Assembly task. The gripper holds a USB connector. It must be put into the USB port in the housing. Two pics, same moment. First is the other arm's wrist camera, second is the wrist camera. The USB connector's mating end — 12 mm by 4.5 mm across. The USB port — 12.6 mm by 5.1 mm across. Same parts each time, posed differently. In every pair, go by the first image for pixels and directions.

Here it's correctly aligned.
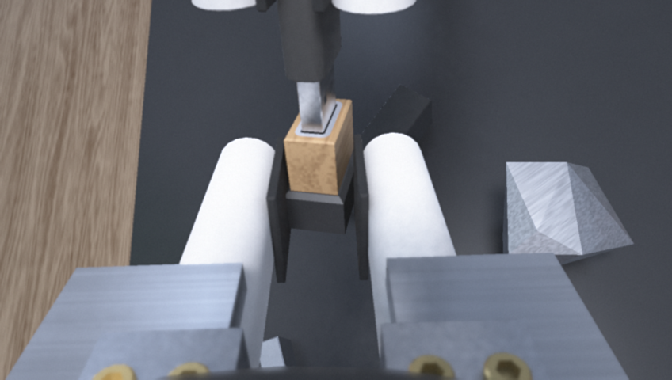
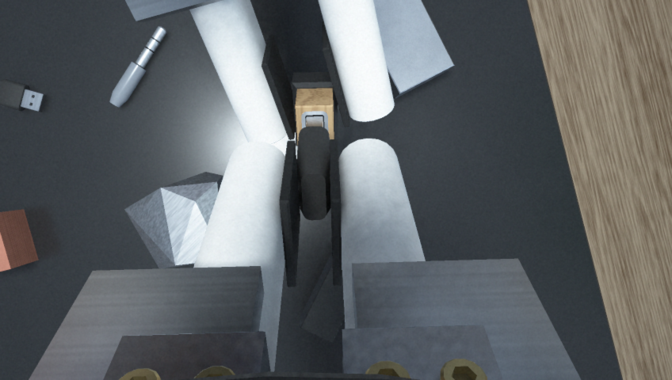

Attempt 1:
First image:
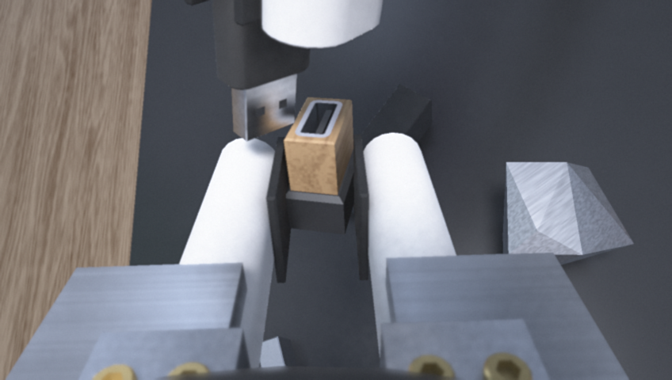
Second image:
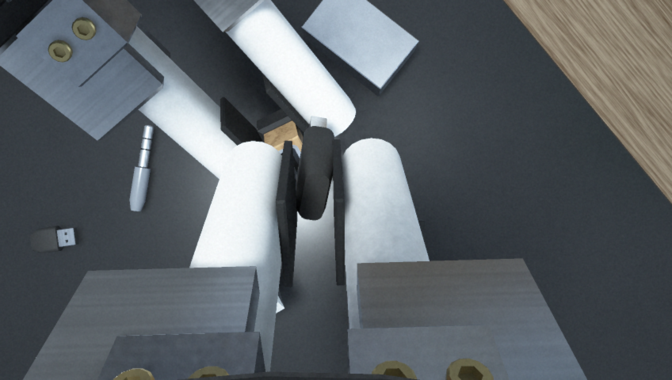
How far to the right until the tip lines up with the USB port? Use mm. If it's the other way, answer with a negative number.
11.4
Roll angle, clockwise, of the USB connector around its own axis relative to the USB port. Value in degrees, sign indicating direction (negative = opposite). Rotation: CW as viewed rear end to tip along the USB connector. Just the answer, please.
34
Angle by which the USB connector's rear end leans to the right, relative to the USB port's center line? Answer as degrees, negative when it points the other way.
8
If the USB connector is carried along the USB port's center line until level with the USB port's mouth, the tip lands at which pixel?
(265, 132)
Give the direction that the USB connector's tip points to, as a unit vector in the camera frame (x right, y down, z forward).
[-0.10, 0.76, 0.64]

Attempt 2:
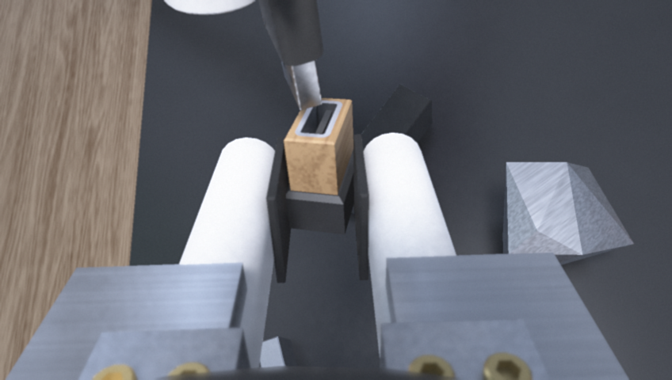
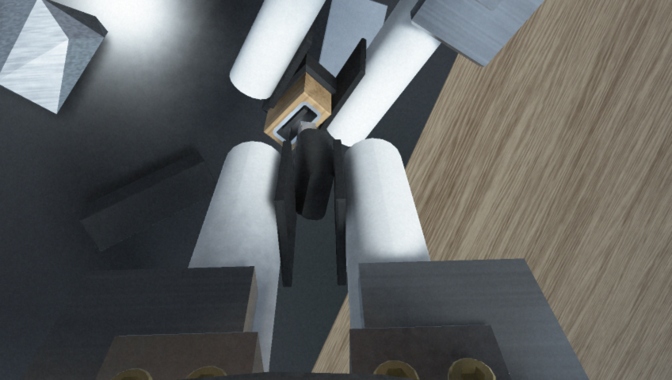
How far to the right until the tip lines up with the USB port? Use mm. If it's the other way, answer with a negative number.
2.9
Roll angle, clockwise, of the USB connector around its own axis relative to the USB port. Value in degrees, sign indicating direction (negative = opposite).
-31
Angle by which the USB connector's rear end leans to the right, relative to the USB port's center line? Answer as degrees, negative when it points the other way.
-4
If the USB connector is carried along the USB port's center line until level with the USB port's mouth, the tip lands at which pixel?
(305, 117)
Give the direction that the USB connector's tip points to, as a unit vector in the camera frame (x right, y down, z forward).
[0.10, 0.63, 0.77]

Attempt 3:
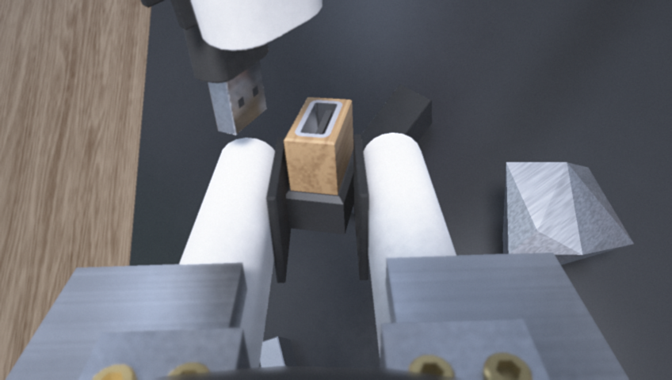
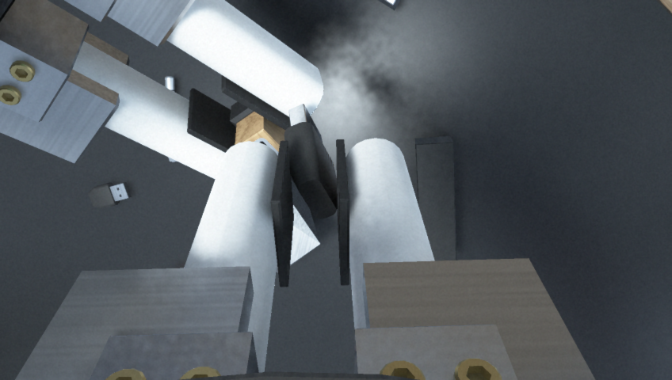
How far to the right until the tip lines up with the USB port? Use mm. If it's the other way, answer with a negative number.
15.8
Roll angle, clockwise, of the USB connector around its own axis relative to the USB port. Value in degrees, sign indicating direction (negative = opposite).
12
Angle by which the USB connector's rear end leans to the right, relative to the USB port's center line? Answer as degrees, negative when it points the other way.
1
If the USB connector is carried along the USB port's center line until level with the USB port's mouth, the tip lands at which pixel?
(243, 121)
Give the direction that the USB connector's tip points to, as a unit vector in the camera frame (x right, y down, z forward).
[0.04, 0.80, 0.60]

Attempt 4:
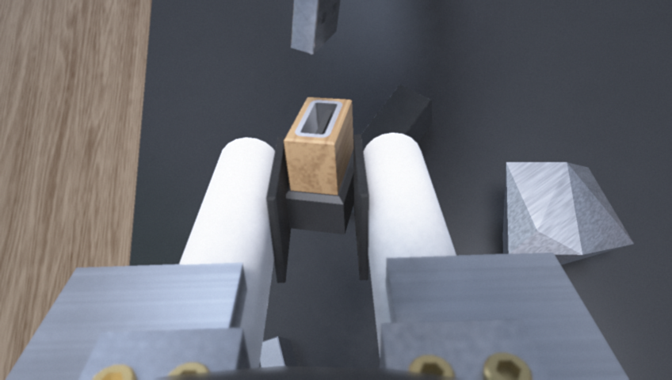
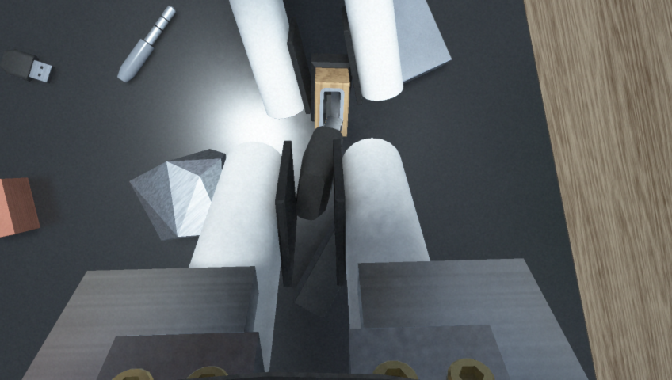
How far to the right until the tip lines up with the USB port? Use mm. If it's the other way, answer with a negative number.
-0.2
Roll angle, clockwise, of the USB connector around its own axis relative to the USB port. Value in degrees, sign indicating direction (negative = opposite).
8
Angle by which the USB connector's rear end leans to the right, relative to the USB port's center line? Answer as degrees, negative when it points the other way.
10
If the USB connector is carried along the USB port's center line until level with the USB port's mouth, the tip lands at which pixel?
(320, 117)
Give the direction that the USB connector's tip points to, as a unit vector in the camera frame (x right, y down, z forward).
[-0.12, 0.75, 0.66]
